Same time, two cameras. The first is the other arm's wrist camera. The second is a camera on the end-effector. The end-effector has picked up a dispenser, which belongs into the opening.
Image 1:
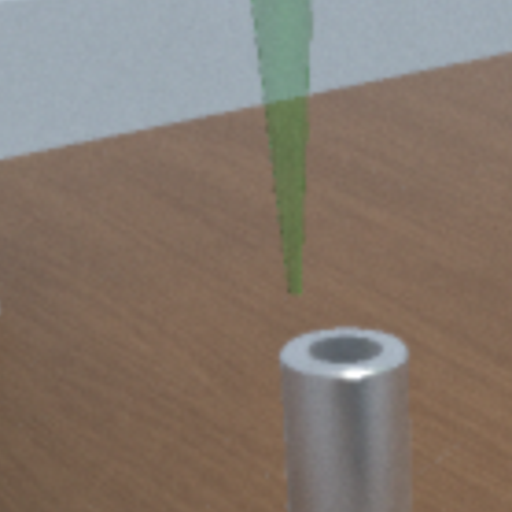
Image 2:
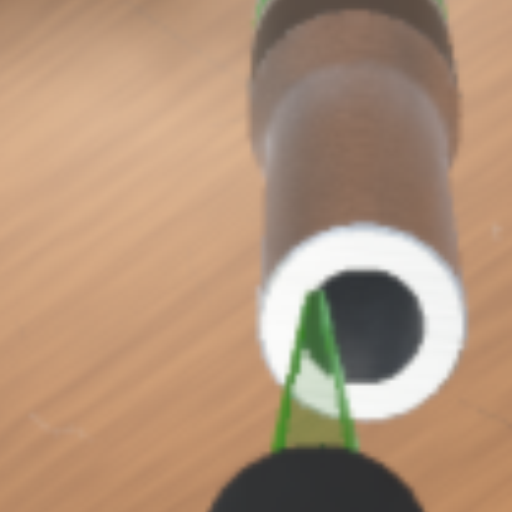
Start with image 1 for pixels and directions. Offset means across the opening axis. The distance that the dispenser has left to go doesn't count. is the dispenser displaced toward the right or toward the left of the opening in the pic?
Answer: toward the left
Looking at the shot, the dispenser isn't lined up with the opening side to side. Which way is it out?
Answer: Left
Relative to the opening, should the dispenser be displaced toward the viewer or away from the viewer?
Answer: Away from the viewer
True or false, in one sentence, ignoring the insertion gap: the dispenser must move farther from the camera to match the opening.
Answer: True, it must move farther from the camera.
